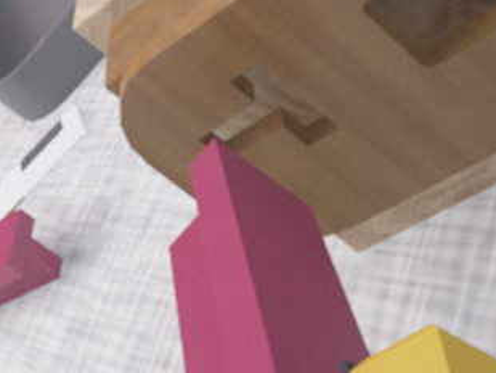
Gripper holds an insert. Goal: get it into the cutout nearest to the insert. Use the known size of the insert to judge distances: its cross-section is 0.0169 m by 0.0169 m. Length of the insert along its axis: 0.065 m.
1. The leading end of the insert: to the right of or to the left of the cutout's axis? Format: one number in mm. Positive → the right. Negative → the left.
-5.4
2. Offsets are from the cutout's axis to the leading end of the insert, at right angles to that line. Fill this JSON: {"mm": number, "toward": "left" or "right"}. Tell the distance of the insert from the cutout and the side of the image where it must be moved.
{"mm": 5.4, "toward": "right"}
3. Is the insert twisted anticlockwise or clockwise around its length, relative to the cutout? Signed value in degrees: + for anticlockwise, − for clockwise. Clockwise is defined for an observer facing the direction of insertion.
+7
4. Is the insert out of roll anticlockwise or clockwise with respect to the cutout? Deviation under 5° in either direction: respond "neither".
Anticlockwise
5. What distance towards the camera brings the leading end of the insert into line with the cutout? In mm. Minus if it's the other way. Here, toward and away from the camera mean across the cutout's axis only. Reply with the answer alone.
+3.1
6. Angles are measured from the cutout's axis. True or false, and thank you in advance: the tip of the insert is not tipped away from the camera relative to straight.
False
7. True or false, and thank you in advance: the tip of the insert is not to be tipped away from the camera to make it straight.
True
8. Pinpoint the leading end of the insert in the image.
(222, 213)
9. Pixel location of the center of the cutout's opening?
(255, 124)
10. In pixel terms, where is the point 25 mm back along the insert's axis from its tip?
(252, 339)
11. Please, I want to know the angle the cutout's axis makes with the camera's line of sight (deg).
46°
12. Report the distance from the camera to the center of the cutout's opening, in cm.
14.8 cm
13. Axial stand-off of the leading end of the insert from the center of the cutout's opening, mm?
13.5 mm
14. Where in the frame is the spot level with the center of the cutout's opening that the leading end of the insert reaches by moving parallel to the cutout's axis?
(219, 139)
